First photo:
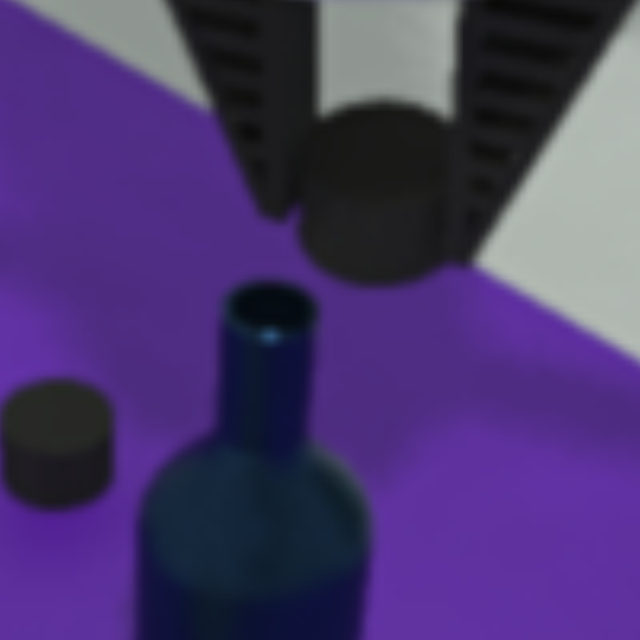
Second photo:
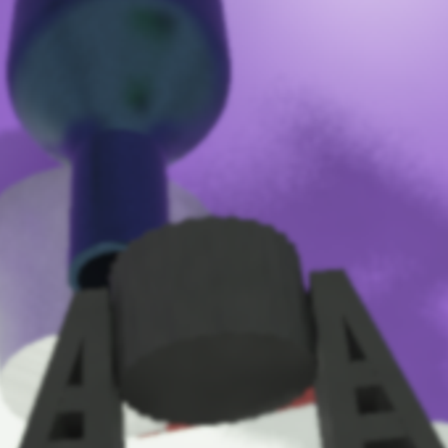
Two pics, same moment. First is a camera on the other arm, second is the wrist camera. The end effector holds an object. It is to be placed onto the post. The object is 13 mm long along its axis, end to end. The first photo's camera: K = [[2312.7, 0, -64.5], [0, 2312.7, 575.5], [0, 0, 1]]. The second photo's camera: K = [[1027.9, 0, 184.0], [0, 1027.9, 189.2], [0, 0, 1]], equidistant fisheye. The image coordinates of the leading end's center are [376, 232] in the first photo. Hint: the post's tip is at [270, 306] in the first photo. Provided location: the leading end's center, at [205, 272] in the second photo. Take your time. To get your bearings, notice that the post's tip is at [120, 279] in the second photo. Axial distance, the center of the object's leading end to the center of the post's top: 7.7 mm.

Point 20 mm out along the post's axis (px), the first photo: [280, 167]
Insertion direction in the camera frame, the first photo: [0.04, 0.72, 0.70]
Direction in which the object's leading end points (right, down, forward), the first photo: [0.07, 0.62, 0.78]
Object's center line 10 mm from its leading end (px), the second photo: [216, 359]
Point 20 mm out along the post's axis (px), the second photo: [122, 431]
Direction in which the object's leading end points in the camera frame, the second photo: [-0.09, -0.78, 0.62]
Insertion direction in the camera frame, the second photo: [-0.05, -0.70, 0.71]
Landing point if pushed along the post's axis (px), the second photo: [200, 217]
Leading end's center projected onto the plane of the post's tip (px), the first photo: [371, 284]
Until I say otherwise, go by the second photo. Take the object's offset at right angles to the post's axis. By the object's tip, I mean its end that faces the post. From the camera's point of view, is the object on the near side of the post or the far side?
The near side.
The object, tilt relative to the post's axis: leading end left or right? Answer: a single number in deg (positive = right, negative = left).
-2
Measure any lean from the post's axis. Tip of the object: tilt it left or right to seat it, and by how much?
Right by 2°
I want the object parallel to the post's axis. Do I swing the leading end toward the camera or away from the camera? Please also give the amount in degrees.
7° away
